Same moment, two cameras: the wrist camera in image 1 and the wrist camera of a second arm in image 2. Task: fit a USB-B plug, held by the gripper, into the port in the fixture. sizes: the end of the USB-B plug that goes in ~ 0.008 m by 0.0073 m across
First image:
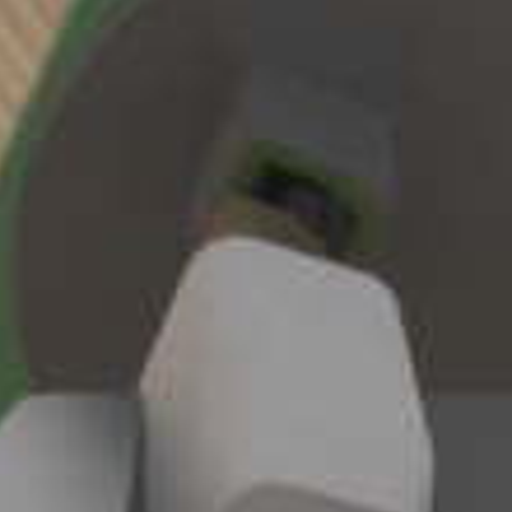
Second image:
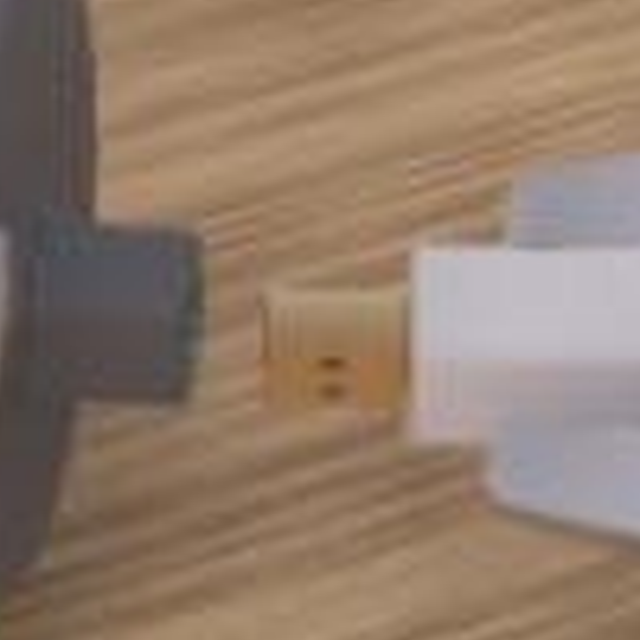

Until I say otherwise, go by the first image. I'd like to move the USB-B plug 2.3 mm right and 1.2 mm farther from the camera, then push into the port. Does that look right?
Not yet. Swing the USB-B plug's rear end 4.6 degrees left and 2.4 degrees closer to the camera, pivoting on its tip. Twist it 3.4 degrees clockwise, as seen from its rear end. Then make that move, and slide it straight in.
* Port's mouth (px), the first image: [290, 234]
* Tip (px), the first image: [254, 259]
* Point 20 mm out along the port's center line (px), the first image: [289, 372]
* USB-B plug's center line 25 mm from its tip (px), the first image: [283, 464]
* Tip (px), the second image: [265, 345]
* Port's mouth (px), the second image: [193, 319]
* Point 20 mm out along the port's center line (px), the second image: [427, 335]
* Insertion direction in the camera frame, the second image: [-1.00, -0.06, 0.06]
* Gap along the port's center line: 6.5 mm
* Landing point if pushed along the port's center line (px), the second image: [188, 339]
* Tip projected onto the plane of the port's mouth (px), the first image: [255, 218]

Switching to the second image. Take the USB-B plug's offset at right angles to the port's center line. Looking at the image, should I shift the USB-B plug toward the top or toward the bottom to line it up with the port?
Shift it toward the top of the image.

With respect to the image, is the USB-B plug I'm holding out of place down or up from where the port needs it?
down

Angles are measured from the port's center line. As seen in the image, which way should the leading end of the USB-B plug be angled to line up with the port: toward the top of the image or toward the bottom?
top

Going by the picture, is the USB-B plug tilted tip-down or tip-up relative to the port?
tip-down
